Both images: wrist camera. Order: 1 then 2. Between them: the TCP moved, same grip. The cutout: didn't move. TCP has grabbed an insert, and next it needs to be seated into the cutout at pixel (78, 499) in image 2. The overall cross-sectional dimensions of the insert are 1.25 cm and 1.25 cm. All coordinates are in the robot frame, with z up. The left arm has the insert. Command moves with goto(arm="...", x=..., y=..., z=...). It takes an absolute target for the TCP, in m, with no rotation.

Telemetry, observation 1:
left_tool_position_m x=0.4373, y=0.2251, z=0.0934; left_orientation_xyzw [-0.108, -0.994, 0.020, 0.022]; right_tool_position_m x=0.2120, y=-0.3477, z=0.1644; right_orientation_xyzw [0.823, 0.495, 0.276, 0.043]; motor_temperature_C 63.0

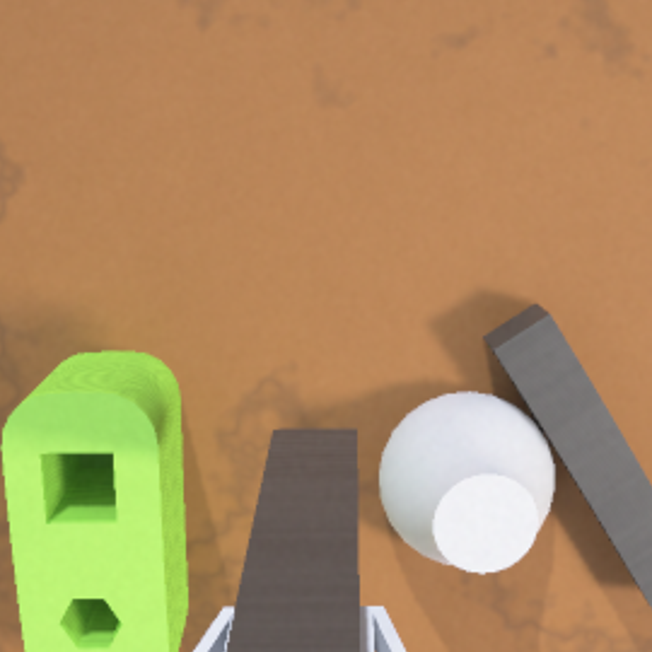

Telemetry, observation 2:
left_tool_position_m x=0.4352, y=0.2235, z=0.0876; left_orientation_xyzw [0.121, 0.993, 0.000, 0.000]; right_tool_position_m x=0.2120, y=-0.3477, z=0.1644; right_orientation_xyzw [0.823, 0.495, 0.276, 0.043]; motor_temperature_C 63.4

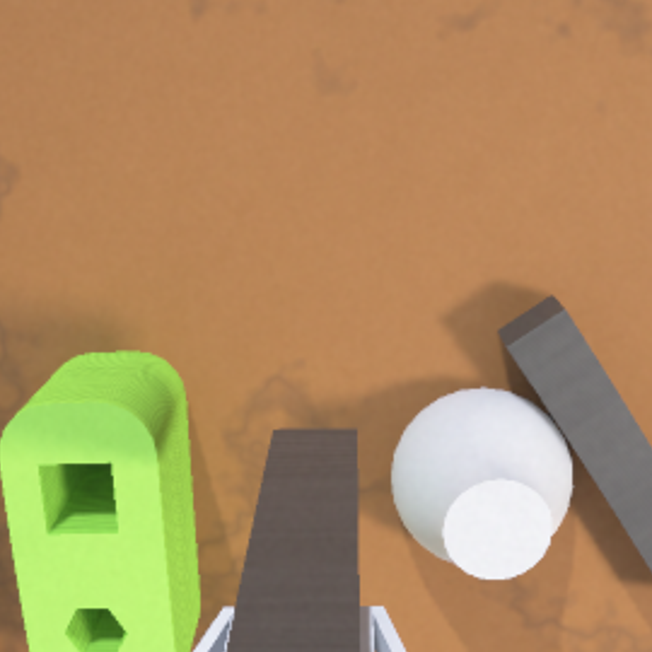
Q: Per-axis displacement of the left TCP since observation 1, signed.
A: x=-0.0021, y=-0.0016, z=-0.0058

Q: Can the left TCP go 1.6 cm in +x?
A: goto(arm="left", x=0.4512, y=0.2235, z=0.0876)
